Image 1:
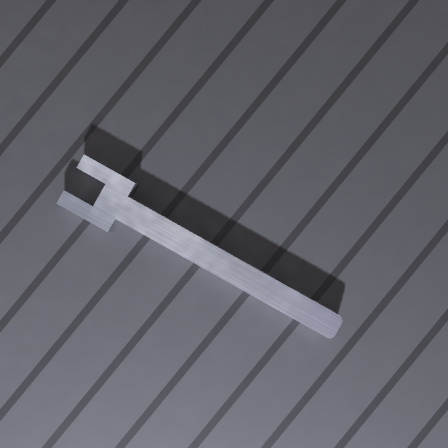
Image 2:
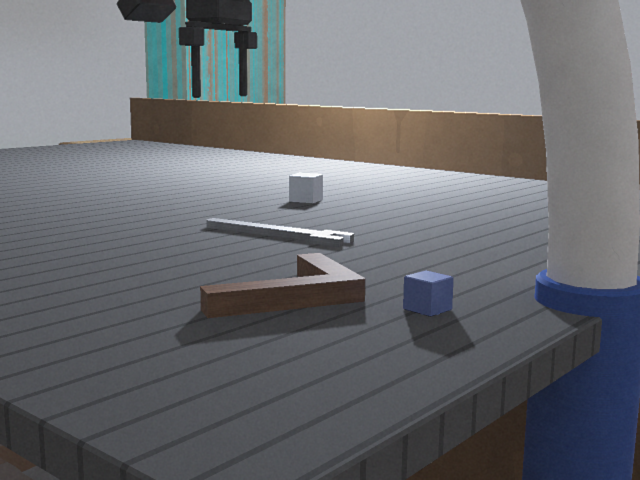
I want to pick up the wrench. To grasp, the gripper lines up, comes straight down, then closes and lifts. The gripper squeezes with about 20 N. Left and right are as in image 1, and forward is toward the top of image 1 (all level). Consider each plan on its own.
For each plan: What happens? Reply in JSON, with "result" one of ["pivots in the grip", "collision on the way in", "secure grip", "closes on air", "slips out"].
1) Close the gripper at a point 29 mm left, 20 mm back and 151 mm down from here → {"result": "secure grip"}
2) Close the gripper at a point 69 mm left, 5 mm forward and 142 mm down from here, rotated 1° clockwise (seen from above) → {"result": "closes on air"}
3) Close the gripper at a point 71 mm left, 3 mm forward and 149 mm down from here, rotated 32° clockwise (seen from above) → {"result": "slips out"}
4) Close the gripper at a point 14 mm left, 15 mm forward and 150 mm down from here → {"result": "collision on the way in"}
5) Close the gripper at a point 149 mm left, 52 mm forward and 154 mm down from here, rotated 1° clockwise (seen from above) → {"result": "closes on air"}
